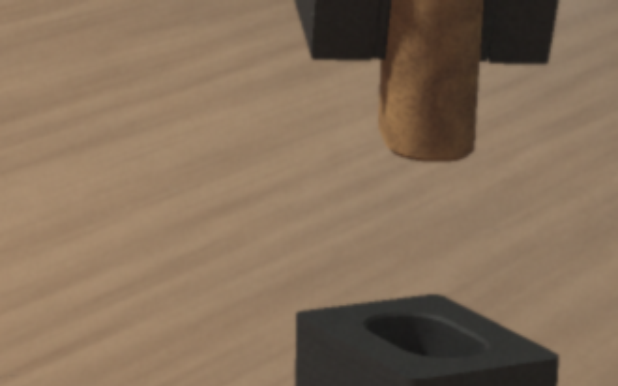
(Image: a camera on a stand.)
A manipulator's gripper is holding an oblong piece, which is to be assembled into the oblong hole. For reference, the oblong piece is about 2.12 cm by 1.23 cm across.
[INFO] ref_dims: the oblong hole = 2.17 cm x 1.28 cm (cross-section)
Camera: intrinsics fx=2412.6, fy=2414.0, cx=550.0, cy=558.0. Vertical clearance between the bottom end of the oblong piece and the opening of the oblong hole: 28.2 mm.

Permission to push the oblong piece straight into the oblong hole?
Not yet. Swing the oblong piece's rear end 3° away from the camera, pivoting on its leading end. Twist it 23° counterclockwise, as seen from its rear end. Move the oblong piece 1.1 mm right and 0.8 mm away from the camera. Then slide it straight in.
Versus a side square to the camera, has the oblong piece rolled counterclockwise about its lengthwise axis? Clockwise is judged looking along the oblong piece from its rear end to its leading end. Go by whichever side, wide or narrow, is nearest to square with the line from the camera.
yes
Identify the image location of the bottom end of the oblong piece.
[425, 142]
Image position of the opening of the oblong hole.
[425, 334]
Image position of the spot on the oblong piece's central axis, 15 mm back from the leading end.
[430, 35]
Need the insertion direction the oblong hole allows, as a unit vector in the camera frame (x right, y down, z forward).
[-0.06, 0.92, 0.38]
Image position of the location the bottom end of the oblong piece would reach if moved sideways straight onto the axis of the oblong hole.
[433, 141]
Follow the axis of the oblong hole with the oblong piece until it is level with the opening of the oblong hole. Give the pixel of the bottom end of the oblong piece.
[417, 335]
